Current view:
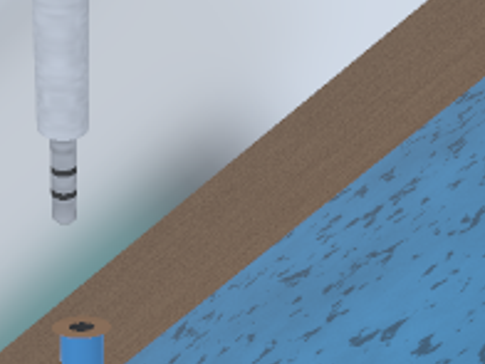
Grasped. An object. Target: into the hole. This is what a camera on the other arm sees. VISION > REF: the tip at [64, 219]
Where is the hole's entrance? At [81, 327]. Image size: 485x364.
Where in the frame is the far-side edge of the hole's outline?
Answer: [81, 322]
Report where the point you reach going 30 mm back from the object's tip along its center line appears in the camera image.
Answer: [60, 4]
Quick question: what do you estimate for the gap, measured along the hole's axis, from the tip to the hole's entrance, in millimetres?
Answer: 16.1 mm
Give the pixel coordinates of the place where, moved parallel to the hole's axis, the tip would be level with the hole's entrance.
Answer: [68, 328]
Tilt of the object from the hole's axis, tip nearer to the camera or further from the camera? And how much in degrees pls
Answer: Further, 18 degrees
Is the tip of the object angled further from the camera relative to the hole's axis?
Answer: Yes
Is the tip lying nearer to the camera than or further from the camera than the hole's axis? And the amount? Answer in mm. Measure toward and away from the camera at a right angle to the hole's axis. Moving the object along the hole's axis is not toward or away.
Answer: Nearer, 0.3 mm
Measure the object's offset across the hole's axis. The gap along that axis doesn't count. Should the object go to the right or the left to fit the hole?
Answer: It should go to the right.
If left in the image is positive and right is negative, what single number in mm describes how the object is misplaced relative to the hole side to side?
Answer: +2.0 mm
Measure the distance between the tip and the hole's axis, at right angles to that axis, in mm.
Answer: 2.0 mm
